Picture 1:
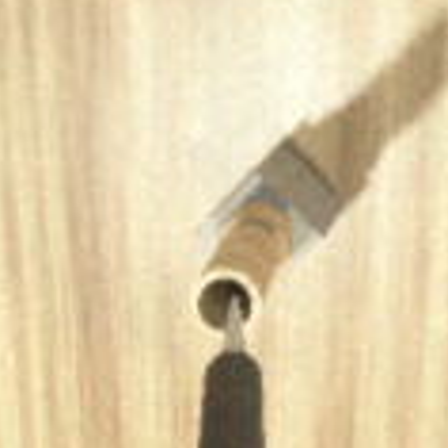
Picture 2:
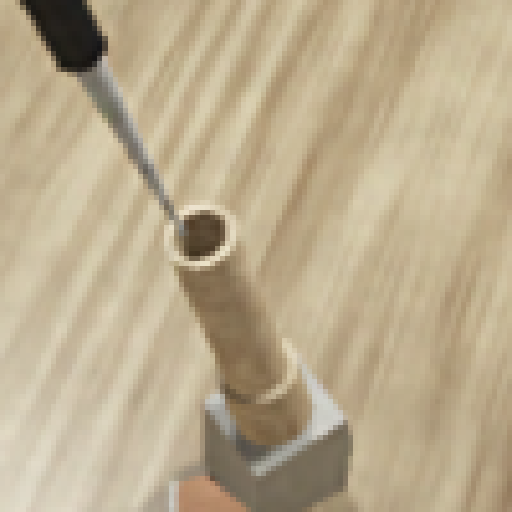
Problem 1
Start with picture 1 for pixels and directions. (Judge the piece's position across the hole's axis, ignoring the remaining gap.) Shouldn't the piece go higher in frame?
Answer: No
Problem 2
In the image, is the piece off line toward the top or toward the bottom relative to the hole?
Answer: Toward the top
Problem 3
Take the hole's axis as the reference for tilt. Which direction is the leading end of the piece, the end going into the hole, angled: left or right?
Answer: left
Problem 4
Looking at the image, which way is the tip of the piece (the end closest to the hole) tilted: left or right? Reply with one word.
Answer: left
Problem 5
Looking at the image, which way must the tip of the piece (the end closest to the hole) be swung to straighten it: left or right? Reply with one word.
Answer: right
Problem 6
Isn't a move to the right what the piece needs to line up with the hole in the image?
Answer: No
